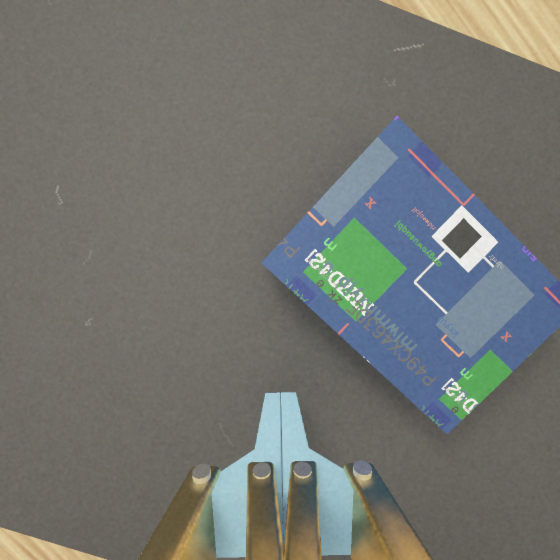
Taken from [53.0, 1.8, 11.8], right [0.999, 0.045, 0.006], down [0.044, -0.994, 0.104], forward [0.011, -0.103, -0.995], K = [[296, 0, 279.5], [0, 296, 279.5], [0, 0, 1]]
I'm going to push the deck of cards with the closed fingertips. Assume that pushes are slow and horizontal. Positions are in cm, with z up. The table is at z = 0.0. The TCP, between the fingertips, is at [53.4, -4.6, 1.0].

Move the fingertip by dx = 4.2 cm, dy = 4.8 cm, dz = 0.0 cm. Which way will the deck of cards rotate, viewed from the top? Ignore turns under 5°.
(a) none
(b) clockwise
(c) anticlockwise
a
